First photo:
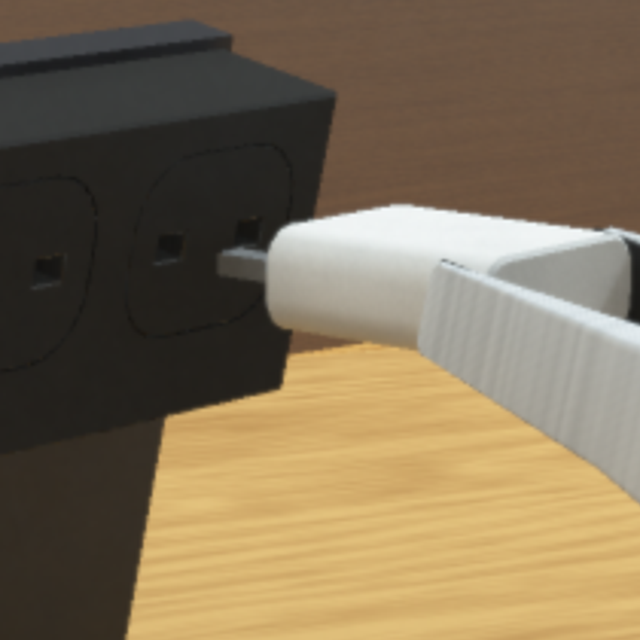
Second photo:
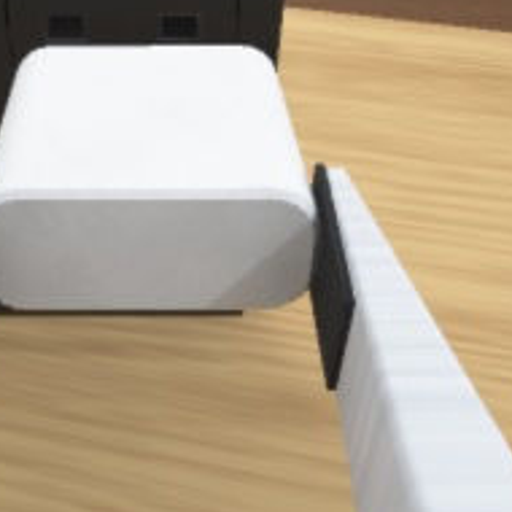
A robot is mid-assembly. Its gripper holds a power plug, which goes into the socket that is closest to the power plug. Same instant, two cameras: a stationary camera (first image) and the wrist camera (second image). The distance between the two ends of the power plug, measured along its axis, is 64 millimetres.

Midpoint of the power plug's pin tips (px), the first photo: [266, 253]
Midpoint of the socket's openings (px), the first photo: [210, 240]
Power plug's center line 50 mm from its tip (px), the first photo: [492, 288]
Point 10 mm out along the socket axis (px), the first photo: [252, 258]
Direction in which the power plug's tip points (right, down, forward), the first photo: [-0.68, -0.11, 0.72]
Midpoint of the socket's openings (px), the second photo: [122, 28]
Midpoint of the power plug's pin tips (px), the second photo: [146, 56]
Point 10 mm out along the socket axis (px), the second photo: [121, 58]
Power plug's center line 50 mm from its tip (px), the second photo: [146, 197]
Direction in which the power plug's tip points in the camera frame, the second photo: [0.01, -0.49, 0.87]
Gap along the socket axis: 9.6 mm
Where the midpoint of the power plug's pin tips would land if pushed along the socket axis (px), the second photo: [145, 28]
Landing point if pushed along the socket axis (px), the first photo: [226, 237]
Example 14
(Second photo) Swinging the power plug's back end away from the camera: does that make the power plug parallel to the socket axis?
Yes
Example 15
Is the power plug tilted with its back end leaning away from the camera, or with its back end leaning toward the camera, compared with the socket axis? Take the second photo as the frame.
Toward
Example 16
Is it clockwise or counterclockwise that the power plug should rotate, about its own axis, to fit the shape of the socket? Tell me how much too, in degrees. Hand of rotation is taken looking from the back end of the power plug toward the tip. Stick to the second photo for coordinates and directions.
0°
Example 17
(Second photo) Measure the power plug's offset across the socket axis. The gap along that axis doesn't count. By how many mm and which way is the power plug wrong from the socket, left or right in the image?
4.5 mm right
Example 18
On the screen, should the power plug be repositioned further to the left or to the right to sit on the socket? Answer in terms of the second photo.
It should be repositioned further to the left.
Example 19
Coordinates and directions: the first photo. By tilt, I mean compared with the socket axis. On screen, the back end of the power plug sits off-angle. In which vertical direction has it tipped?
Up
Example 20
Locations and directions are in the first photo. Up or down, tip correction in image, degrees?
Up 11°
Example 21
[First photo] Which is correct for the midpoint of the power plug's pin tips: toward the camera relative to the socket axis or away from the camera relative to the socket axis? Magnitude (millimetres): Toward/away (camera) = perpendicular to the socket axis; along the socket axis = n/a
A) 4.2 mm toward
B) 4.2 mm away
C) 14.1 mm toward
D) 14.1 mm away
B
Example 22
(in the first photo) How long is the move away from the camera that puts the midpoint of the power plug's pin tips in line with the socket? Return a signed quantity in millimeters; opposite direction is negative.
-4.2
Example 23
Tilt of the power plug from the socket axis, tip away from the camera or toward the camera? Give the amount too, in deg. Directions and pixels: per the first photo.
Away, 5°
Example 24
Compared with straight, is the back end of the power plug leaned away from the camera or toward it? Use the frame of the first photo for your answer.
Toward the camera
